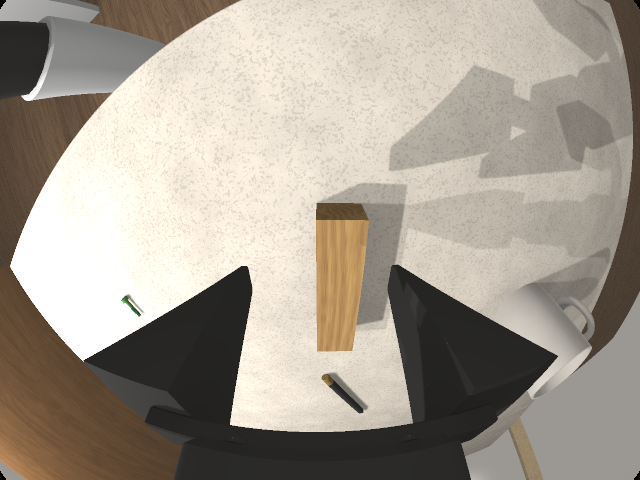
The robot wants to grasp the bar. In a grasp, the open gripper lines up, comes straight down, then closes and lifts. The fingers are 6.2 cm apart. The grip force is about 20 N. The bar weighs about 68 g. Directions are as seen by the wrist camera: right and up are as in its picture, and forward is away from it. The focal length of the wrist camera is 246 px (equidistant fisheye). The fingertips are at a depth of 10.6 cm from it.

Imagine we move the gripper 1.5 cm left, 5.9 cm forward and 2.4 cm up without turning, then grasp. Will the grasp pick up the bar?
No.

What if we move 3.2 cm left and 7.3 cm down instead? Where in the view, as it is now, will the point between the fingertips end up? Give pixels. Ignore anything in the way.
(260, 409)
